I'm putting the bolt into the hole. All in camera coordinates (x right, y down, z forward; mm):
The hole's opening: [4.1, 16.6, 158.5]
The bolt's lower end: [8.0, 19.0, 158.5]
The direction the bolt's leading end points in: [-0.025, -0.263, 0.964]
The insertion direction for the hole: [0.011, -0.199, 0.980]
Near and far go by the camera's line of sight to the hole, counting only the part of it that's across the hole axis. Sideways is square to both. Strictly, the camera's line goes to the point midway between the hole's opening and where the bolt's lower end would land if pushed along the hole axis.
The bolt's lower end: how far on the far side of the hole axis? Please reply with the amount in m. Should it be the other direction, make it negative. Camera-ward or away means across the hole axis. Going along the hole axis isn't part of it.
0.0026
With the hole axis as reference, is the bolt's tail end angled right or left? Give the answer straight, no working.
Right
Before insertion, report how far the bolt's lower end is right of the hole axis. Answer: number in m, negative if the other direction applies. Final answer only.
0.0037
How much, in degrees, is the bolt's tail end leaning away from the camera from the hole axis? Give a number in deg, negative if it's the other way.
4
